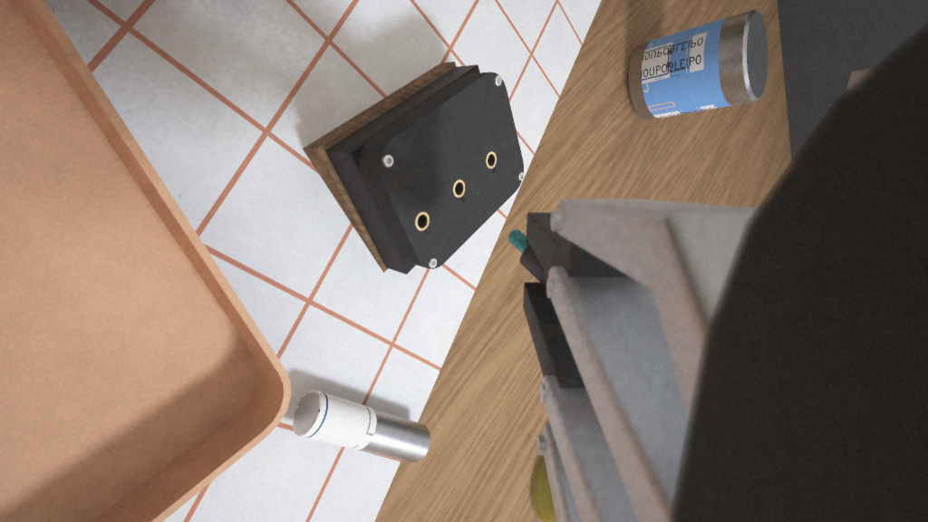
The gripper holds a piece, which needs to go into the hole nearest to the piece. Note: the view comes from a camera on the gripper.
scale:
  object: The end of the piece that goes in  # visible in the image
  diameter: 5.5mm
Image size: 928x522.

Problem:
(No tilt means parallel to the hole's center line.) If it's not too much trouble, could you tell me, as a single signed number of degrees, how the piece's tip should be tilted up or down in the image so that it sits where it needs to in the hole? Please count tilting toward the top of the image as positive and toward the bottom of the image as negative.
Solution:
-26°

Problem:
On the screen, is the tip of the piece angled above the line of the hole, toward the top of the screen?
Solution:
Yes

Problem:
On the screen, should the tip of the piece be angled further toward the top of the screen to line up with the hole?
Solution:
No

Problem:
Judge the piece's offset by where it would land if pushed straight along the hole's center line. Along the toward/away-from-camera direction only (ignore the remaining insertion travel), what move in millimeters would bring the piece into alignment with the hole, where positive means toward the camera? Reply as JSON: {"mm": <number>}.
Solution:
{"mm": 8.0}

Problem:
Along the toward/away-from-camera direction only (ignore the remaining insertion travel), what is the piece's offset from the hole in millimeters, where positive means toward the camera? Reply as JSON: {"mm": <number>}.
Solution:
{"mm": -8.0}

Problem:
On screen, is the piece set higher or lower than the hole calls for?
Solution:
higher
